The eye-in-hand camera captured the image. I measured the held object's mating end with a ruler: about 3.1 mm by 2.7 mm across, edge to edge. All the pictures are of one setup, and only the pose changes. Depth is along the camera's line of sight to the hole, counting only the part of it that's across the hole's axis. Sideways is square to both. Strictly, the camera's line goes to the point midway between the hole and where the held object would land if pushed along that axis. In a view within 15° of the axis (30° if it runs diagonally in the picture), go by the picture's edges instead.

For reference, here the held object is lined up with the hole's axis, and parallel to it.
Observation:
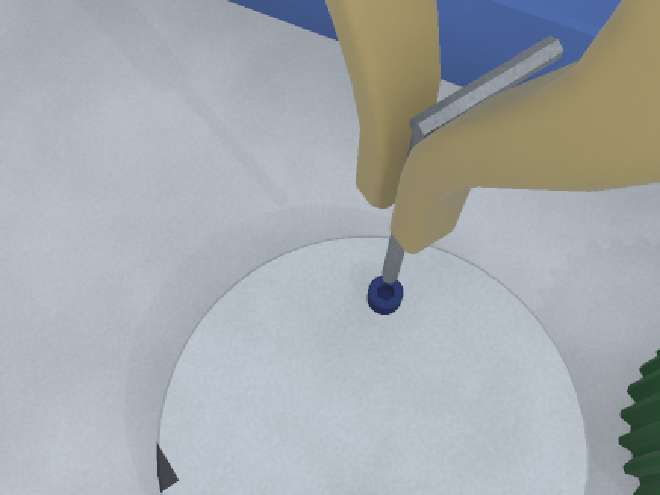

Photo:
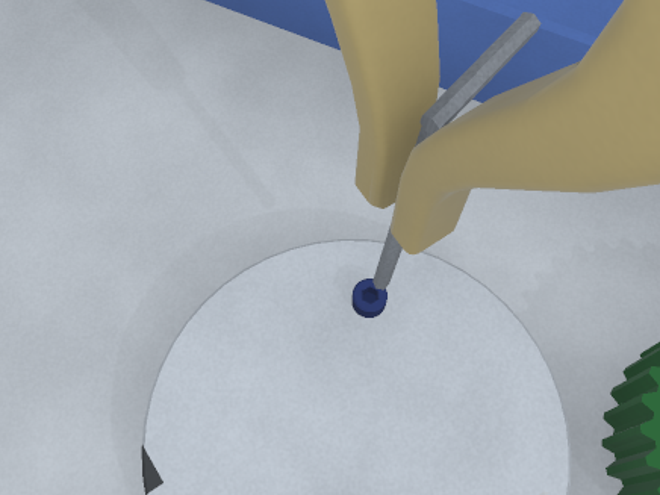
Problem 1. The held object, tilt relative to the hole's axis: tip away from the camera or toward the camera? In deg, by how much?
Toward, 3 deg
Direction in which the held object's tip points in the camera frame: [-0.04, 0.39, 0.92]

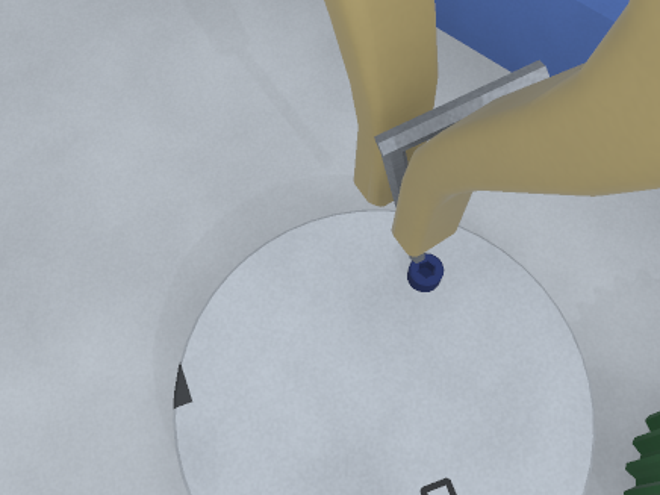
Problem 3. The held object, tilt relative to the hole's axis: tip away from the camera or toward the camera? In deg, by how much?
Away, 9 deg
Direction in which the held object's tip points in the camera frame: [0.18, 0.25, 0.95]

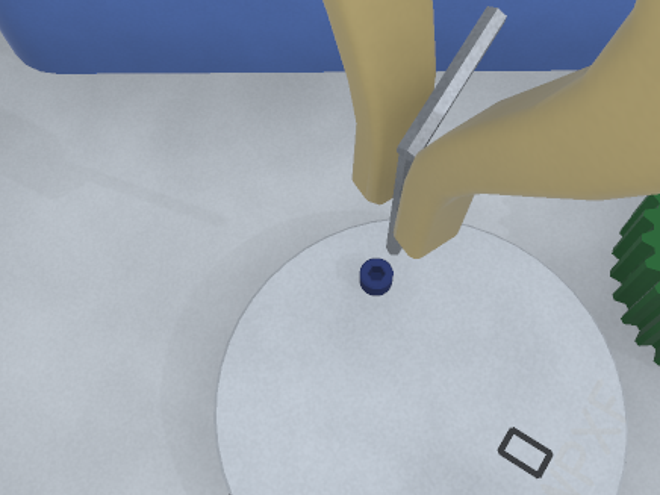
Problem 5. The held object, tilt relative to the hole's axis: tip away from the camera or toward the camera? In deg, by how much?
Away, 10 deg
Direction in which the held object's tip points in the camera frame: [0.06, 0.22, 0.97]

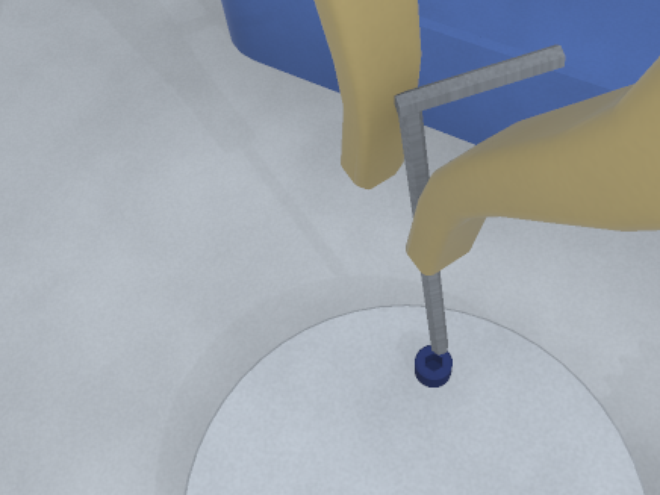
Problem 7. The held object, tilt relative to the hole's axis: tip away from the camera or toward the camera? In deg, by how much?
Toward, 9 deg
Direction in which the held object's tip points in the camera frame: [0.19, 0.64, 0.75]

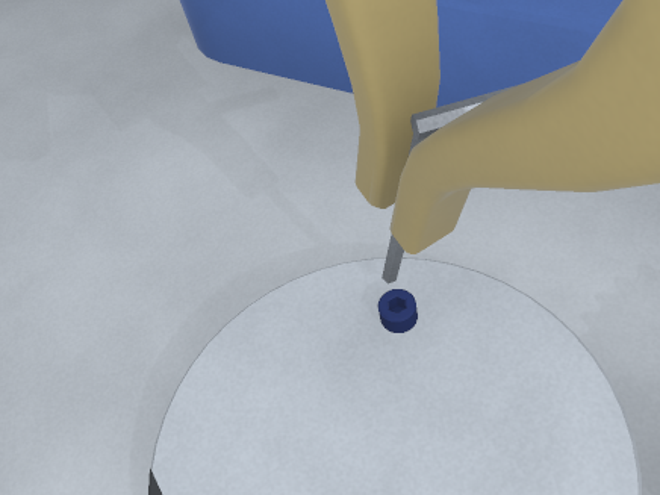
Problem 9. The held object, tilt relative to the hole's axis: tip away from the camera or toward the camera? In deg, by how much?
Away, 15 deg
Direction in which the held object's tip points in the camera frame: [0.01, 0.36, 0.93]

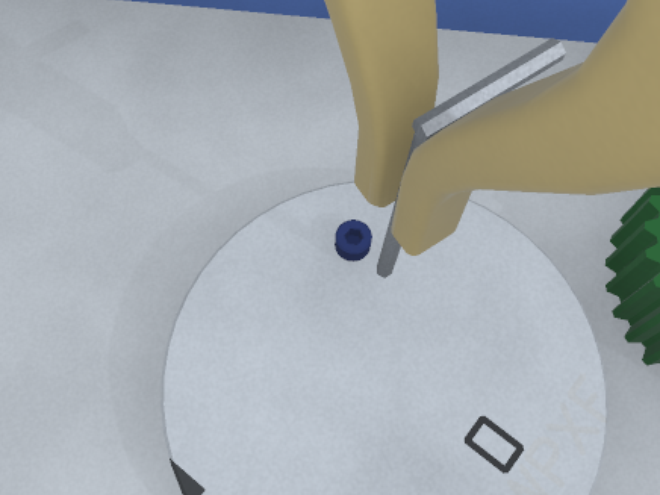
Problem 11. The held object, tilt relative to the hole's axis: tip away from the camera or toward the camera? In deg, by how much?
Away, 1 deg
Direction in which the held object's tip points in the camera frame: [-0.01, 0.34, 0.94]

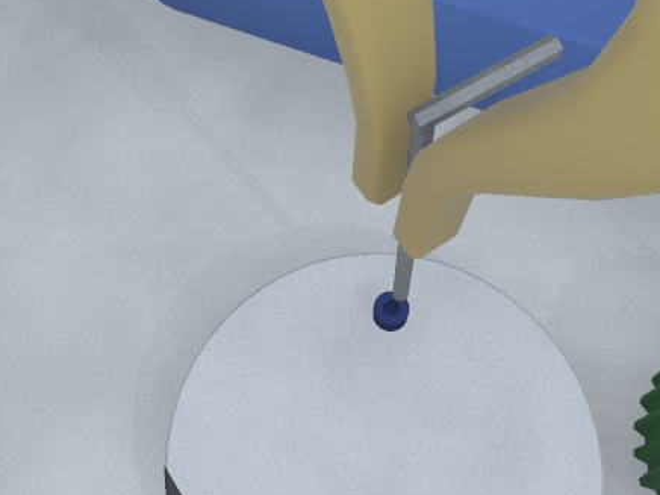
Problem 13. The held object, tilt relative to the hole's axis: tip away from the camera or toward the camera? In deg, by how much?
Toward, 2 deg
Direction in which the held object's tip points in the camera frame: [0.05, 0.43, 0.90]
